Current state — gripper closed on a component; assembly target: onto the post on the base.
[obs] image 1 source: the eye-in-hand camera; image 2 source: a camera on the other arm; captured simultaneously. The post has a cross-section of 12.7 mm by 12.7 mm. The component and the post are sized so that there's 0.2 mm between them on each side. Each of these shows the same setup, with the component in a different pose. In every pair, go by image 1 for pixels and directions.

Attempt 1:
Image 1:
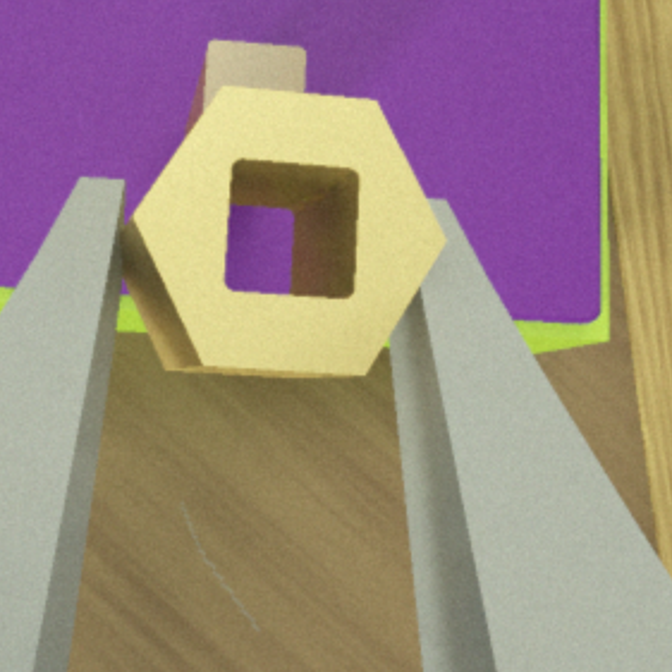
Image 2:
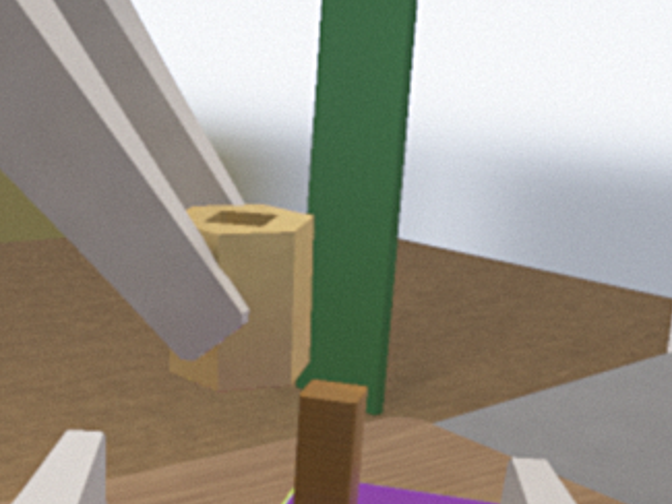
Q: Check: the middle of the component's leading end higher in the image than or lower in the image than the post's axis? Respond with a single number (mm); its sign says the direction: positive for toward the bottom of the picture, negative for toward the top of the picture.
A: 22

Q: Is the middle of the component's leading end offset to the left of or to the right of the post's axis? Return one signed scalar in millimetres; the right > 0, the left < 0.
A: -2

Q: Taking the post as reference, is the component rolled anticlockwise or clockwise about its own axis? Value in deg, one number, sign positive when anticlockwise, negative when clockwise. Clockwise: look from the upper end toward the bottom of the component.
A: 0

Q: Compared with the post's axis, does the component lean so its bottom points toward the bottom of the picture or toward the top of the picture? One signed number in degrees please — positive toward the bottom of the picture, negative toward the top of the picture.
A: -1

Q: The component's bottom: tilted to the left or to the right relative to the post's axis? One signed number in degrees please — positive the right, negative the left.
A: -4
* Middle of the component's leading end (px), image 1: (238, 259)
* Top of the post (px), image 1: (254, 91)
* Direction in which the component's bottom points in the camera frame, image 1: [-0.19, 0.23, 0.95]
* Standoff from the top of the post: 2 mm

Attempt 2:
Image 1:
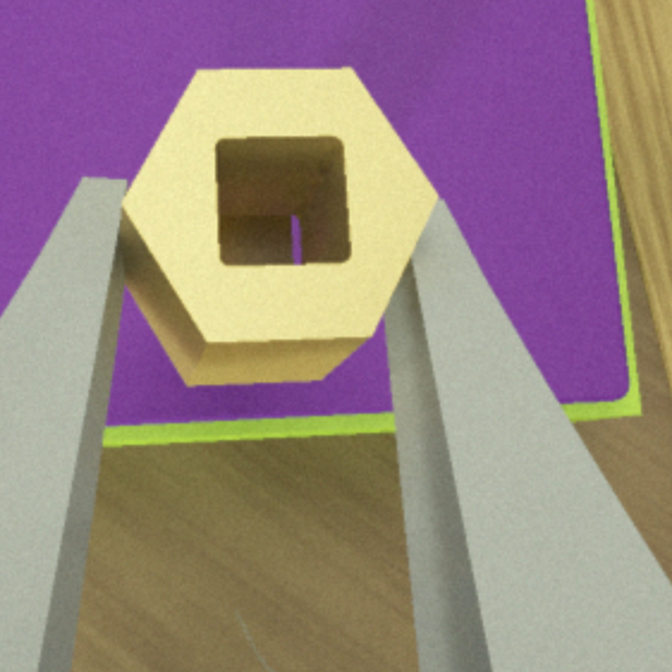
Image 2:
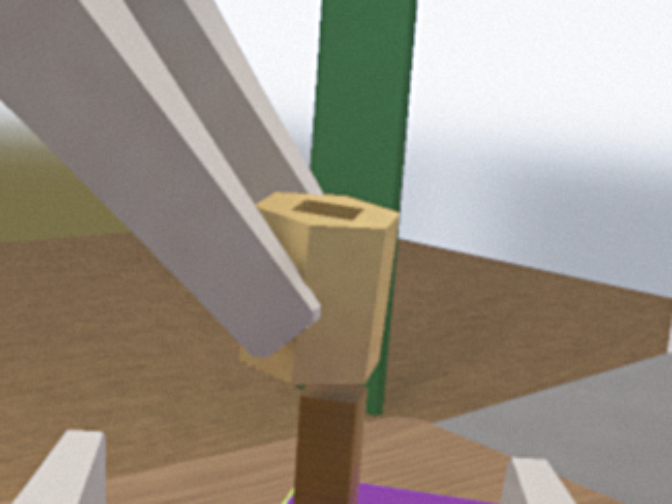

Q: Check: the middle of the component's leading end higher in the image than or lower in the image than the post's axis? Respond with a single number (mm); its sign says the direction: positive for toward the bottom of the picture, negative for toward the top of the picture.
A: 6

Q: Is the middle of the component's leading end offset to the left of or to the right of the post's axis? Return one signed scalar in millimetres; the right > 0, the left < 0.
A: 1

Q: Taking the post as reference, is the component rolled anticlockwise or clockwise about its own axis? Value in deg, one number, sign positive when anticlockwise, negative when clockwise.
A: 0

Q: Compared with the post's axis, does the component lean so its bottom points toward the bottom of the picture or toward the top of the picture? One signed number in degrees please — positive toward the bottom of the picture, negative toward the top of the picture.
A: 4

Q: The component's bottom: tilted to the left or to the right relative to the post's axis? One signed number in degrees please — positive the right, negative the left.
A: -3
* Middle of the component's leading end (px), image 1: (248, 268)
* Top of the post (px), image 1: (242, 230)
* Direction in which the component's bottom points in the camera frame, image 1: [-0.13, 0.34, 0.93]
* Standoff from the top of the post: 6 mm

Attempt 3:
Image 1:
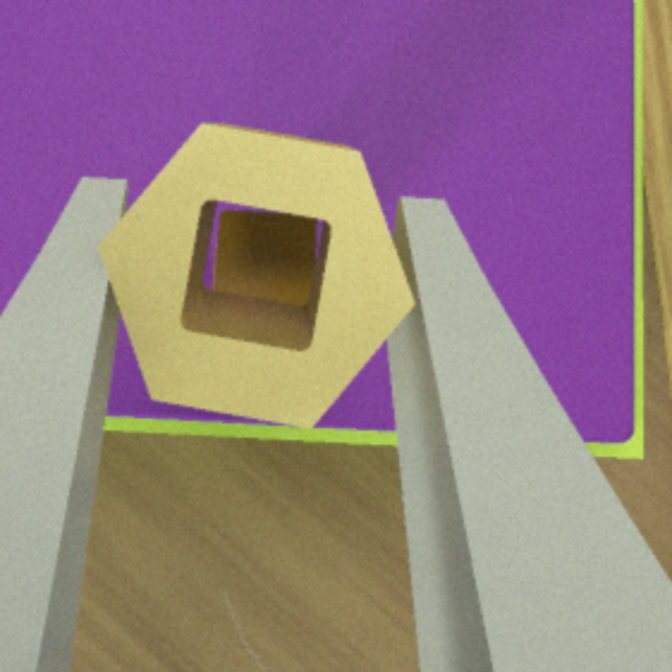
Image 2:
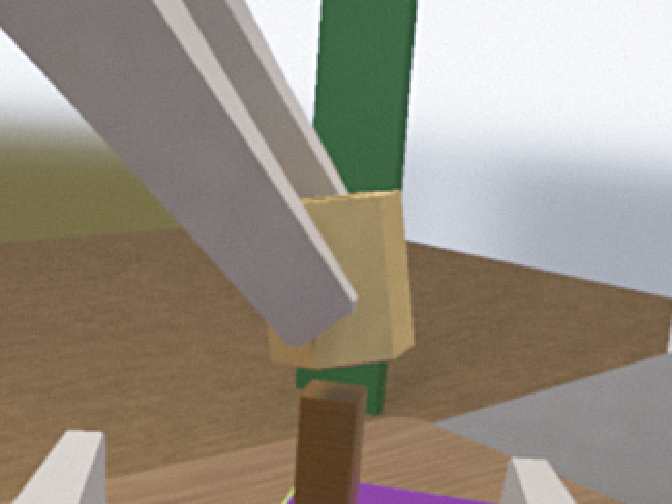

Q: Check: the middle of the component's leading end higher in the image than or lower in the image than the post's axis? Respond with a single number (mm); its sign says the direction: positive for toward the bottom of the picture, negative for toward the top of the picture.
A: -1

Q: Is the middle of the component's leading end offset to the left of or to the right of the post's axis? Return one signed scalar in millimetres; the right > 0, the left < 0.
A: -1

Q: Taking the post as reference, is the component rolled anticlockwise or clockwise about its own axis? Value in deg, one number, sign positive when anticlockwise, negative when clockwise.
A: -7

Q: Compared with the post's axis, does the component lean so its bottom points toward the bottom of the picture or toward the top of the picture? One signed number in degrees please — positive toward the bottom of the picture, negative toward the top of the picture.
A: -10

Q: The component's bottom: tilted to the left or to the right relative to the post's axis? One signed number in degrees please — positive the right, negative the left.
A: 4
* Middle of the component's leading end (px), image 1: (264, 244)
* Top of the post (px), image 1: (266, 261)
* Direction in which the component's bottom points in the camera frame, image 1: [0.01, 0.05, 1.00]
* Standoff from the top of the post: 8 mm

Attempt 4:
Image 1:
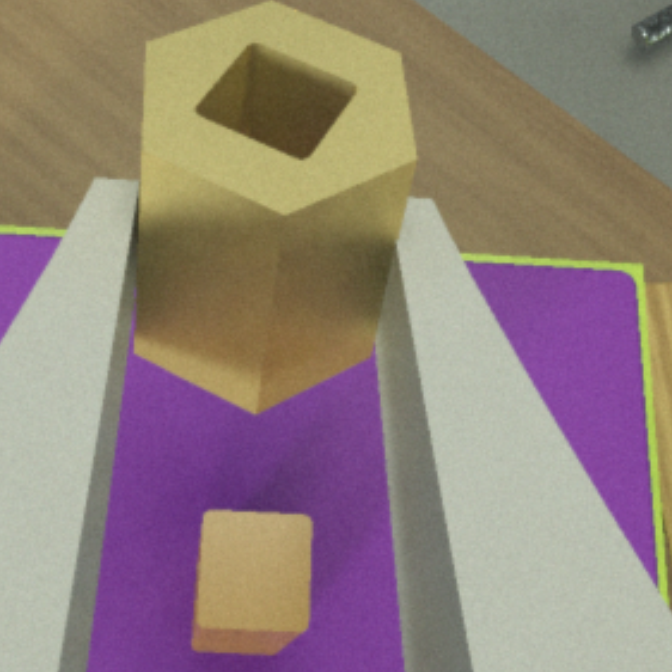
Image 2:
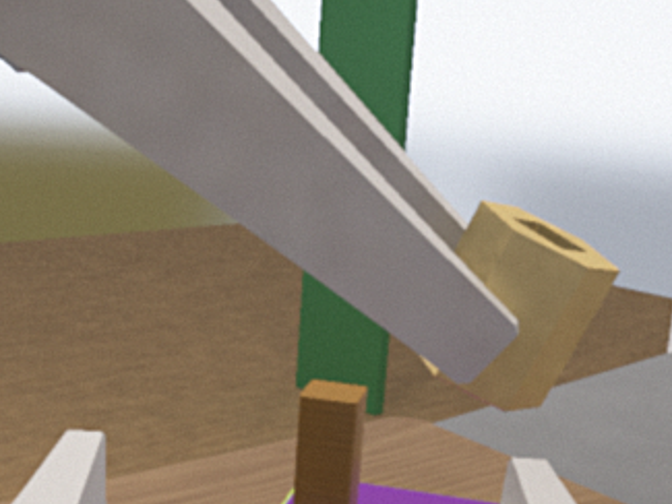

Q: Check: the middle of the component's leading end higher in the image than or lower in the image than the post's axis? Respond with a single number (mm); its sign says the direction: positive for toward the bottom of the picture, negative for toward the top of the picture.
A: -29

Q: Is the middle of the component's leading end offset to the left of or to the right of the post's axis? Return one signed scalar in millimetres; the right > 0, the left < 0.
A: -1

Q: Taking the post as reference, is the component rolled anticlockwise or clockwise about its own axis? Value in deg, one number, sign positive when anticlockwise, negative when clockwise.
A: -27

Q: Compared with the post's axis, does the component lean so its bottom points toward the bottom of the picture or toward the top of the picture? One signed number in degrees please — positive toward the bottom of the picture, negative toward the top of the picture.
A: 22

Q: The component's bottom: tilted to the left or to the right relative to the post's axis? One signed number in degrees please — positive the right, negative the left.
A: -2
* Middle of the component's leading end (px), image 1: (251, 301)
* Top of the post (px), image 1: (255, 570)
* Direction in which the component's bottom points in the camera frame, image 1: [-0.10, 0.74, 0.67]
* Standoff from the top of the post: 7 mm

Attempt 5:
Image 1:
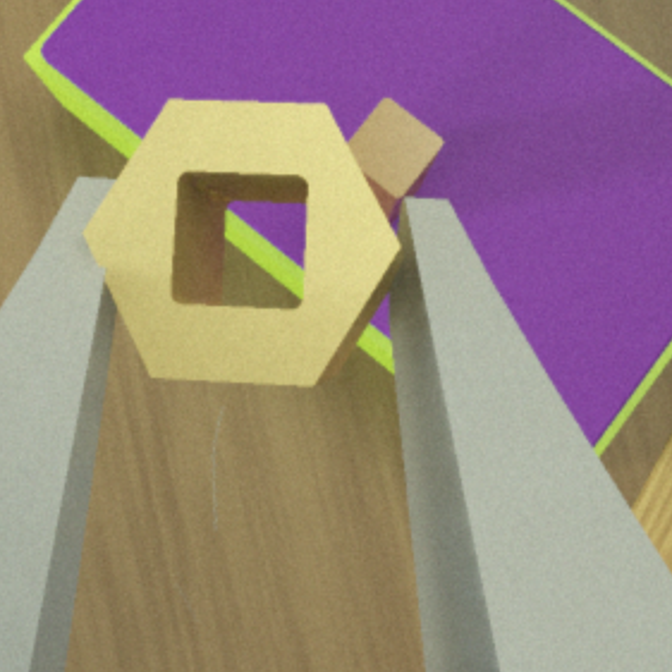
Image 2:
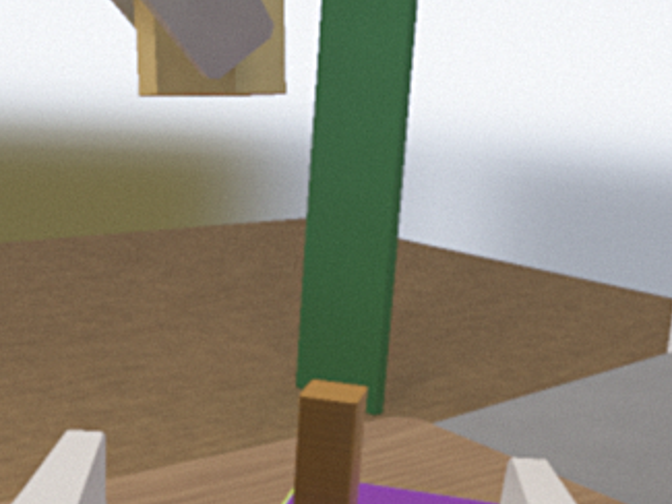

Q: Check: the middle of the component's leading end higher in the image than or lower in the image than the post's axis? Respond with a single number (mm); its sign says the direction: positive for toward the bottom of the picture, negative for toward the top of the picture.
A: 24

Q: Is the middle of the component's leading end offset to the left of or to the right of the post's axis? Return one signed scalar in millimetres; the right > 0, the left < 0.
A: -18

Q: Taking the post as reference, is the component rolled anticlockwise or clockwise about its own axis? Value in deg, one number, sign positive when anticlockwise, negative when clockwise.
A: 36

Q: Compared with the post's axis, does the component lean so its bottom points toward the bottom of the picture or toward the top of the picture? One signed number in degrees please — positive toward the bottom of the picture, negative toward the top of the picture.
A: -3

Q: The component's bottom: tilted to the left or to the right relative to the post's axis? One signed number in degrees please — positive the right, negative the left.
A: 5
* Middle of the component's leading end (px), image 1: (277, 256)
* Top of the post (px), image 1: (392, 147)
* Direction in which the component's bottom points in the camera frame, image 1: [0.10, 0.19, 0.98]
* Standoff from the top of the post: 61 mm
